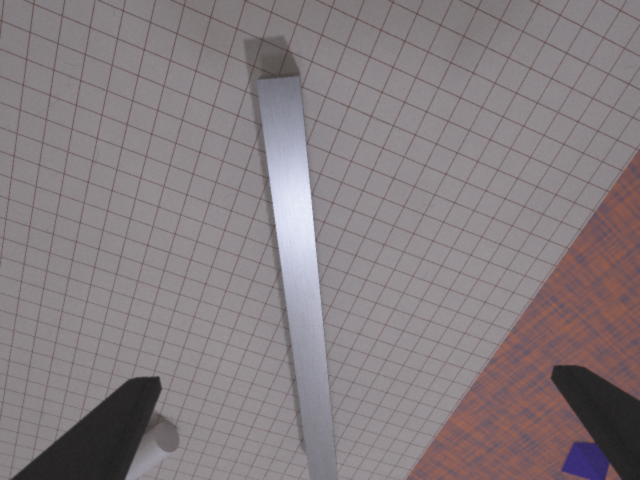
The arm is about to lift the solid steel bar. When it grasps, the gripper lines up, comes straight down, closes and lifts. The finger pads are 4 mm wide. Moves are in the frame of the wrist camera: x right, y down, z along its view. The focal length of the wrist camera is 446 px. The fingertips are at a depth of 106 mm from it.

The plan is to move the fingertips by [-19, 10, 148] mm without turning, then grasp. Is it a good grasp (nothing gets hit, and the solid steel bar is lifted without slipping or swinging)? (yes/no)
yes

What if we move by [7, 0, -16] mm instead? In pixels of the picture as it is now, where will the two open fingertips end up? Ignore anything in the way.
[171, 406] and [626, 393]

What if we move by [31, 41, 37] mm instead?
[298, 475] and [587, 466]

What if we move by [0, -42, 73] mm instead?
[226, 219] and [456, 214]
